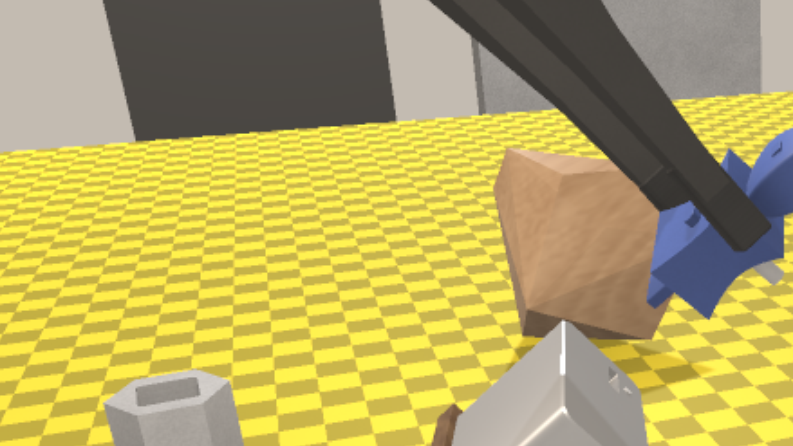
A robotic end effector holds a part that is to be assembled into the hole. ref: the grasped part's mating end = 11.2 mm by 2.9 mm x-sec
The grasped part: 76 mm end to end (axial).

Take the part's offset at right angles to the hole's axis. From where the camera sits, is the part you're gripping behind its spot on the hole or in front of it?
In front

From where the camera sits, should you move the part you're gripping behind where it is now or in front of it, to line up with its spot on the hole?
Behind

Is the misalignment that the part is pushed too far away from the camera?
No

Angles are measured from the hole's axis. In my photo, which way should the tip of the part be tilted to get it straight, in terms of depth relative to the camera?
Toward the camera

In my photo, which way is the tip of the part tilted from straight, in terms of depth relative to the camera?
Away from the camera

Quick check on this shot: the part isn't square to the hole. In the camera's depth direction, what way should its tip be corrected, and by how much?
Toward the camera, 18°

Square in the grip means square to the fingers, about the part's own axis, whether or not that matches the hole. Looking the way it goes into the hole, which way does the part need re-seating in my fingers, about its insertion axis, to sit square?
Clockwise

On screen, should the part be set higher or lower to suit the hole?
lower
